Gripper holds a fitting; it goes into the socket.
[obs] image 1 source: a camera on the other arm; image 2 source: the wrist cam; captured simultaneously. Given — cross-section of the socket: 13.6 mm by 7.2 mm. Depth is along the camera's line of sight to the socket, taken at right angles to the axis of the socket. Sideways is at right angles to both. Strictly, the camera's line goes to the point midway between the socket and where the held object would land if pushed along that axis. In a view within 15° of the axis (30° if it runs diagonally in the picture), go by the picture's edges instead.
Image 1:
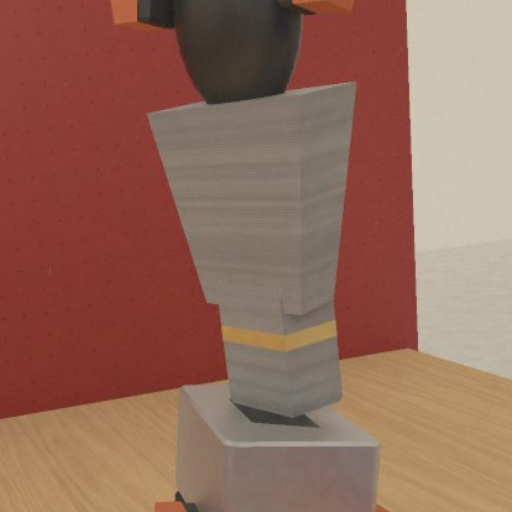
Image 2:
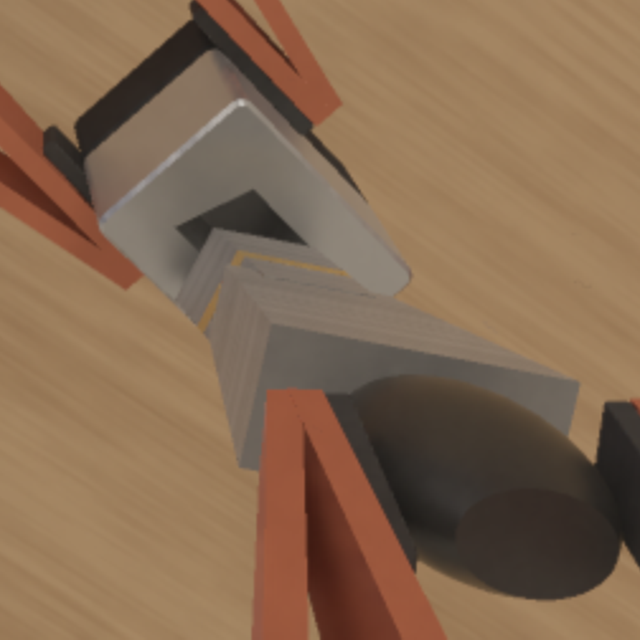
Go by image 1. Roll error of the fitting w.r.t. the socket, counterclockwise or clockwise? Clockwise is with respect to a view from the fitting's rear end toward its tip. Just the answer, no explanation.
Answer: counterclockwise
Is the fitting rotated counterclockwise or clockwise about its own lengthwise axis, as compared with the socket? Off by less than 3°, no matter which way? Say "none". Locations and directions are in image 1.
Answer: counterclockwise
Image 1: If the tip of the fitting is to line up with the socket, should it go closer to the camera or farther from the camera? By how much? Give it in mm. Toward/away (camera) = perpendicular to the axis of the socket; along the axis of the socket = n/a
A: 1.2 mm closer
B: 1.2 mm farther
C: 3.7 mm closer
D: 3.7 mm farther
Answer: A
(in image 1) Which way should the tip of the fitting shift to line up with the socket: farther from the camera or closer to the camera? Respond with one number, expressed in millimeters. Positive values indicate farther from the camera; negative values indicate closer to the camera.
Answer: -1.2
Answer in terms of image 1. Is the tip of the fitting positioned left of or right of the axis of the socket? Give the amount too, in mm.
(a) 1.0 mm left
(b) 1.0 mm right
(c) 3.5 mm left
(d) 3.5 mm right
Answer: b
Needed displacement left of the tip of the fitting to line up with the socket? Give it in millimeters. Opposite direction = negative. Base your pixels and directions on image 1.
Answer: 1.0
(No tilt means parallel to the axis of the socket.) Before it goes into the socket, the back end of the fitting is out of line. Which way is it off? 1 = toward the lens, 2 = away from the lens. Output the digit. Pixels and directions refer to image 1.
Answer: 1
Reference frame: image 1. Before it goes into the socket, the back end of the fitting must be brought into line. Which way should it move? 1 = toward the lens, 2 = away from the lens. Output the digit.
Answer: 2
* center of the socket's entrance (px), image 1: [269, 410]
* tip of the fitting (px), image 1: [279, 400]
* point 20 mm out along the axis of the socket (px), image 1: [278, 243]
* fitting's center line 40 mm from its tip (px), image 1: [240, 61]
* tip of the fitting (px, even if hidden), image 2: [253, 273]
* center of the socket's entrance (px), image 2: [257, 252]
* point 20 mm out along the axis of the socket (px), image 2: [311, 370]
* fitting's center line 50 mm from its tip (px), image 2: [505, 514]
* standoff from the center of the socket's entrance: 0.9 mm
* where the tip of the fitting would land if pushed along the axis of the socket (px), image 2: [251, 268]
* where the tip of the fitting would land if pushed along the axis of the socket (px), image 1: [278, 408]
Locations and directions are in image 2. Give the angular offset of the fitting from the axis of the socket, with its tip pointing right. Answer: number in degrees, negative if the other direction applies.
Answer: -9
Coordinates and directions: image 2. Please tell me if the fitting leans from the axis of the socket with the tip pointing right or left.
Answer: left
